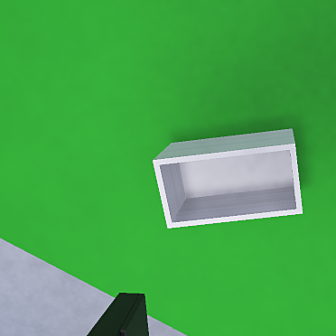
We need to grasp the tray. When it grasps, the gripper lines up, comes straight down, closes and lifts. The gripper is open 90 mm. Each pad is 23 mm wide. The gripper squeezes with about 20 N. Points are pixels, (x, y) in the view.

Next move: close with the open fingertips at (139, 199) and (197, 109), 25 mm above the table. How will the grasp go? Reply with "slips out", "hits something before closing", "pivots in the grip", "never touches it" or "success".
slips out
